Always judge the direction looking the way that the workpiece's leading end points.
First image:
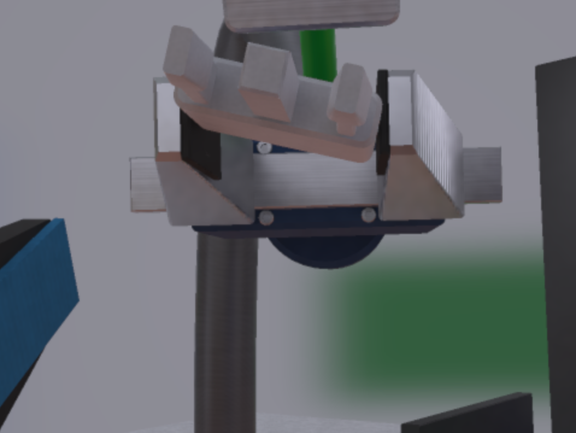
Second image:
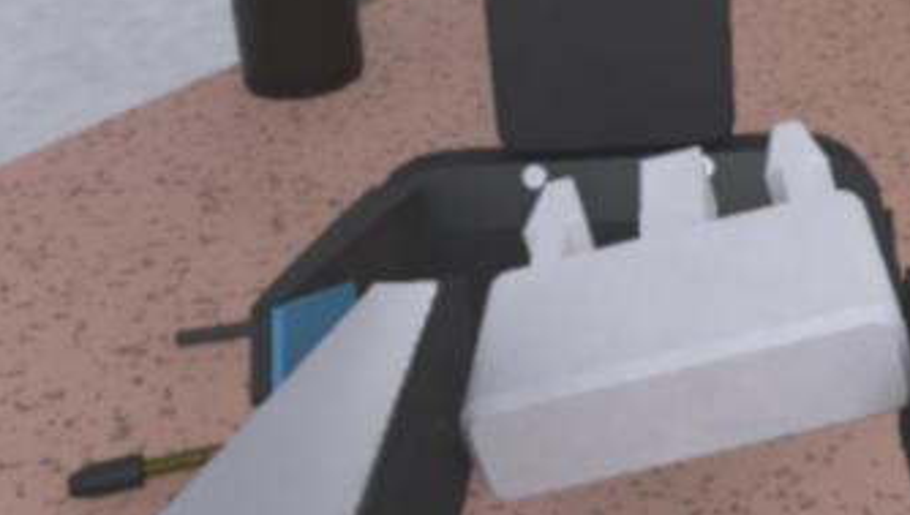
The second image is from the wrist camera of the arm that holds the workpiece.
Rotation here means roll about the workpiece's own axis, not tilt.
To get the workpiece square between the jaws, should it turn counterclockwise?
No

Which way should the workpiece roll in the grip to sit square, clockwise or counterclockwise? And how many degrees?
14° clockwise
